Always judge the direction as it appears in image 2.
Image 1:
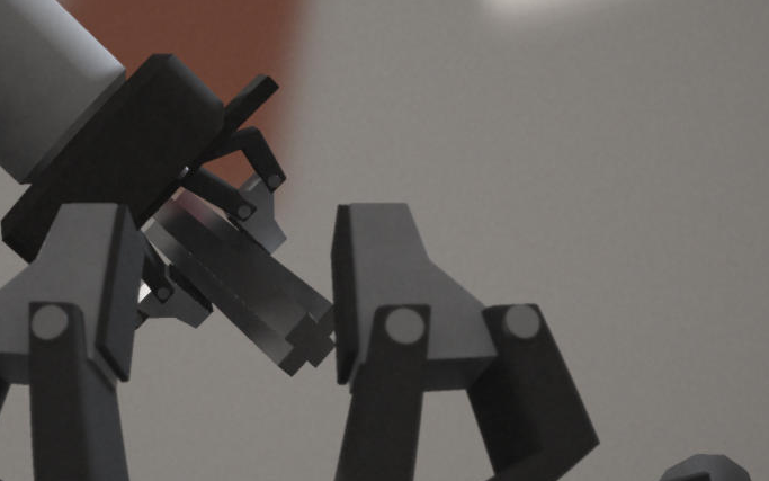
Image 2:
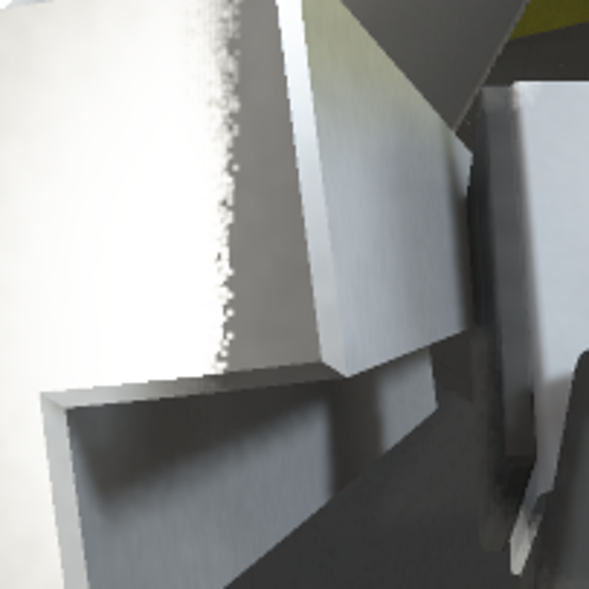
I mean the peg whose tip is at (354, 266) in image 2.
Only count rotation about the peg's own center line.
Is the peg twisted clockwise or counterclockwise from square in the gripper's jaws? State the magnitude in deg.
counterclockwise, 7.2°
